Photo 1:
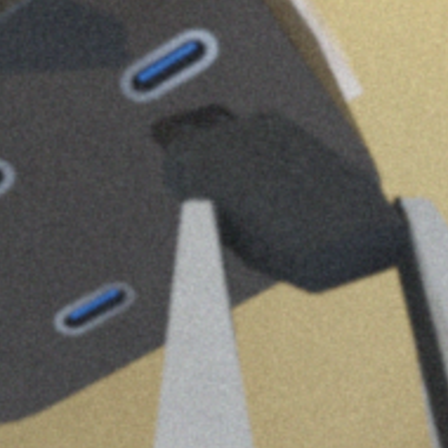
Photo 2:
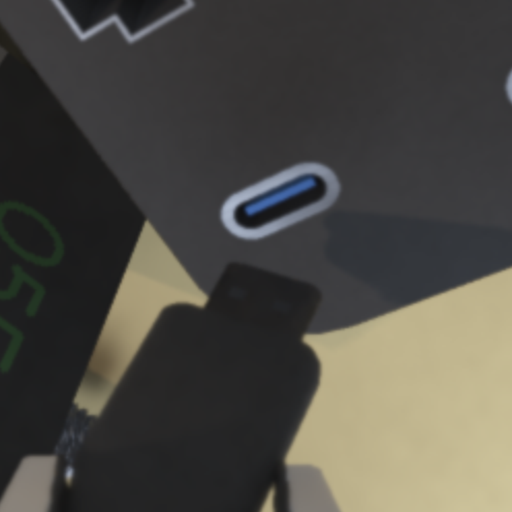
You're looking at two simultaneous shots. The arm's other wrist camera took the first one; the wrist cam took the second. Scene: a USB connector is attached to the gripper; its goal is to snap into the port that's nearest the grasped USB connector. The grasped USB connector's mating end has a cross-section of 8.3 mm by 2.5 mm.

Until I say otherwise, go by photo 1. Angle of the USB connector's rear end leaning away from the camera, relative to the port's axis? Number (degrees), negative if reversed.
-6
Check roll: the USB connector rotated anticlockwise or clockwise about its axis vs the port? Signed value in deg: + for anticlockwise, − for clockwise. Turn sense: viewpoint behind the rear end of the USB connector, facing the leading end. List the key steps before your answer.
Across its leading end, its midline runs from (149, 132) to (223, 111)
Matched to the port, that would run from (156, 151) to (217, 91)
So it's rolled about 34° clockwise
=> -34
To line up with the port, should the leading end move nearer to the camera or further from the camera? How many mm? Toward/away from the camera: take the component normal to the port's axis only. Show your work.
Photo 1: leading end at (186, 121), port at (168, 66)
Photo 2: leading end at (274, 281), port at (279, 201)
Let g be the gap along the axis, d the offset away from photo 1's camera, and s the offset to the right in photo 1
s ≈ 0.0 mm
In photo 1 it looks 5.6 mm out along the axis: 0.61 g + 0.79 d = 5.6
In photo 2 it looks 6.4 mm out along the axis: 0.55 g - 0.8 d + 0.24 s = 6.4
Solving: g = 10.3 mm, d = -0.9 mm
=> 0.9 mm further
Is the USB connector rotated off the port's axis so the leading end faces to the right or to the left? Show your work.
Leading end at (186, 121)
20 mm back along its center line: (301, 214)
If it were straight, that would be at (232, 265)
The difference has a component of 80.9 px to the right
At about 11.86 px/mm, that's 80.9 / 11.86 = 6.8 mm
Its rear end leans asin(6.8 / 20) = 20° that way, so its leading end points to the left
=> Left
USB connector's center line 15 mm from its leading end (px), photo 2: (199, 423)
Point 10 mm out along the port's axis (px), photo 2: (272, 270)
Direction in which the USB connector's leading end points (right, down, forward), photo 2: [0.46, -0.73, 0.51]
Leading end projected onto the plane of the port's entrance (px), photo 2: (281, 210)
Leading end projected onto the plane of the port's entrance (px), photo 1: (166, 59)
